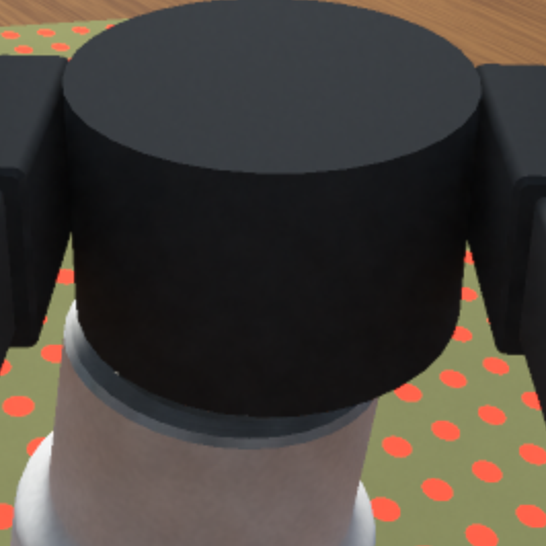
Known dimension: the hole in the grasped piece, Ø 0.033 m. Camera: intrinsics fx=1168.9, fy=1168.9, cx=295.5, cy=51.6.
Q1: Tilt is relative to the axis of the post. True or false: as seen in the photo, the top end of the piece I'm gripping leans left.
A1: True

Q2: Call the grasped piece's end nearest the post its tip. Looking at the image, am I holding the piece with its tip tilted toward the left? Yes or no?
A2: No

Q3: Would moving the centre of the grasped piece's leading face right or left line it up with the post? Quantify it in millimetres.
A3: Left, 3 mm

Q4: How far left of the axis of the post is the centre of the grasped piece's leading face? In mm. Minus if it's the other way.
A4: -3

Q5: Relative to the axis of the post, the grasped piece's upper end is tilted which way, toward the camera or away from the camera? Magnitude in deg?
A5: Toward, 2.5°

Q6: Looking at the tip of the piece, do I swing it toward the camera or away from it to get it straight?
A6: Toward

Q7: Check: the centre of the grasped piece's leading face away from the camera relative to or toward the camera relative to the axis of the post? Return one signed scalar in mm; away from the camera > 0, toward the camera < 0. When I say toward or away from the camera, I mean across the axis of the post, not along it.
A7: 0
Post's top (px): [227, 333]
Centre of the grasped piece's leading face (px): [268, 289]
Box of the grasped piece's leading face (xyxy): [77, 192, 458, 419]
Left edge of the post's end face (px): [75, 307]
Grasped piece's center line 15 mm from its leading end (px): [271, 153]
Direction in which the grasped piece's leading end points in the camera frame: [-0.03, 0.92, 0.40]
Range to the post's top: 11.9 cm
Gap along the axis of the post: 6 mm
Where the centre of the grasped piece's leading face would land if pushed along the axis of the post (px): [259, 339]
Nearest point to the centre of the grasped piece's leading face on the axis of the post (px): [235, 283]
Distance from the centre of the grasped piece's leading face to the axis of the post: 3 mm
